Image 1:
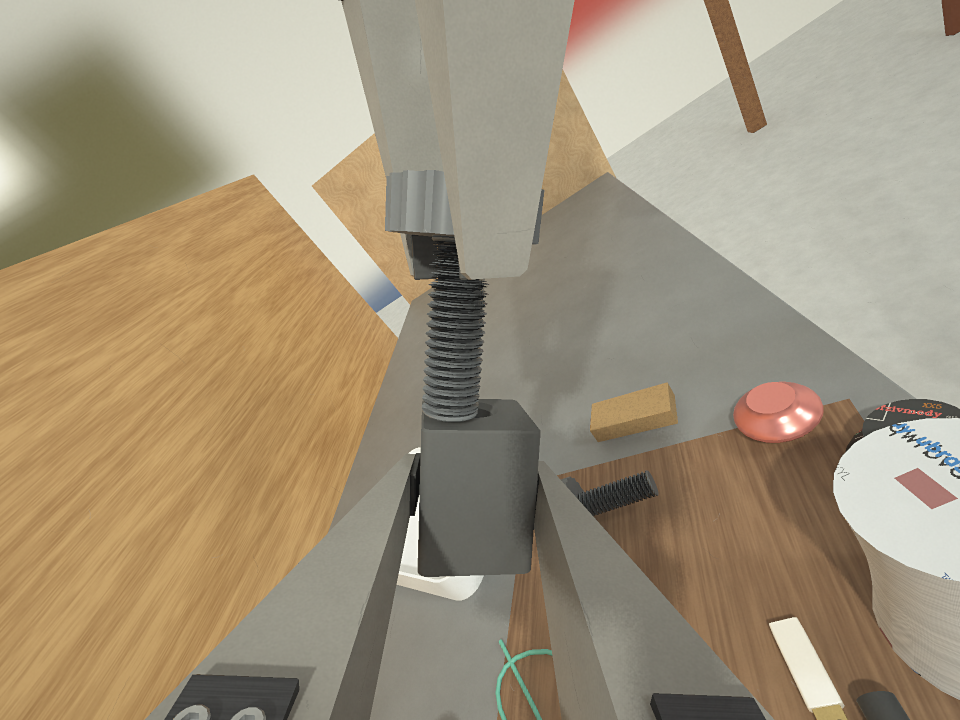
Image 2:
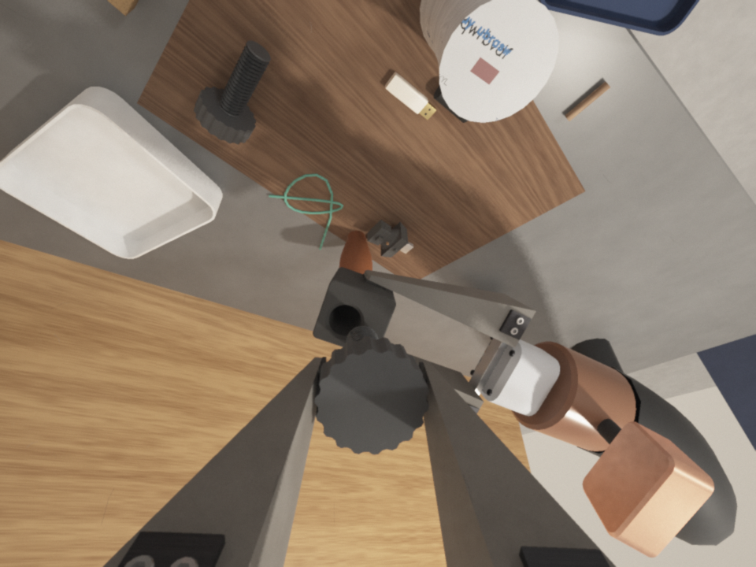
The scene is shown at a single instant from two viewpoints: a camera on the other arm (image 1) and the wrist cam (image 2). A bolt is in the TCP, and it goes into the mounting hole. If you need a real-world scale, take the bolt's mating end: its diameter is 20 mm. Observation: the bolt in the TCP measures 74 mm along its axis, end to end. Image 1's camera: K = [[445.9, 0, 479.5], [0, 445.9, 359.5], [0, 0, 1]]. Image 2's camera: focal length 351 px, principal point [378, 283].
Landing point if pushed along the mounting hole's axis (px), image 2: [362, 338]
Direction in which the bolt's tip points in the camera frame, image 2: [-0.10, -0.20, 0.97]
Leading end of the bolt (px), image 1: [449, 412]
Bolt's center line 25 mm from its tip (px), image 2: [364, 356]
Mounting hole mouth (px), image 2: [344, 321]
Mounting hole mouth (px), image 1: [466, 408]
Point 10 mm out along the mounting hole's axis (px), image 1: [467, 383]
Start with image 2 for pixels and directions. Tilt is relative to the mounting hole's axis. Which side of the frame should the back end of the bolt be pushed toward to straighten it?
Left
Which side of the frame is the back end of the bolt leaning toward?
Right
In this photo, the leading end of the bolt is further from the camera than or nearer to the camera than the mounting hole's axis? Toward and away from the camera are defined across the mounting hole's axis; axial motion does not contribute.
Further
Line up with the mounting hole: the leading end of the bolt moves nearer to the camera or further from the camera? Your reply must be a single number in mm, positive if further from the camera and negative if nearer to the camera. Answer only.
-9.4
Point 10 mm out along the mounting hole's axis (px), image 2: [343, 326]
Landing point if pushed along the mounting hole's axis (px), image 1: [449, 419]
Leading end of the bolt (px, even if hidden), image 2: [362, 340]
